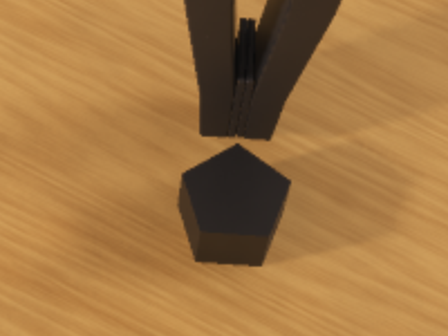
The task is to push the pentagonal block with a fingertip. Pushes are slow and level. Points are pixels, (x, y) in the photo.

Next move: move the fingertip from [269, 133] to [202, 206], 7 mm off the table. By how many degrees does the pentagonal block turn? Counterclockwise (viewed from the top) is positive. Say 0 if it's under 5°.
36
